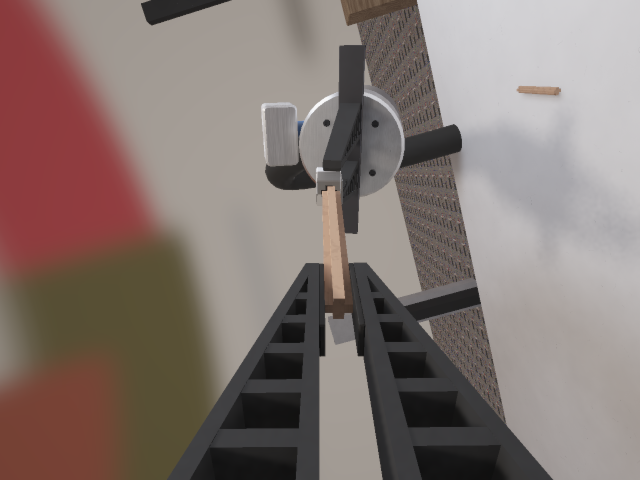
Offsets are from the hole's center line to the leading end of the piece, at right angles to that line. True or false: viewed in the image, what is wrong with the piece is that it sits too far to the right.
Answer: True

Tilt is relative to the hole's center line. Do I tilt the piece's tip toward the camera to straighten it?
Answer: No.

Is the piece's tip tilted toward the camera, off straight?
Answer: Yes.

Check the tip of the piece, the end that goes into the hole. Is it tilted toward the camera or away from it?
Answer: Toward the camera

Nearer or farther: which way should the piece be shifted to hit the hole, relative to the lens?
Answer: Farther

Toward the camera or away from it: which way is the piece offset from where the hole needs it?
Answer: Toward

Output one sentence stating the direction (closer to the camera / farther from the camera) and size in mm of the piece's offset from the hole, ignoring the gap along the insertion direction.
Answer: The piece is 4.2 mm closer to the camera.
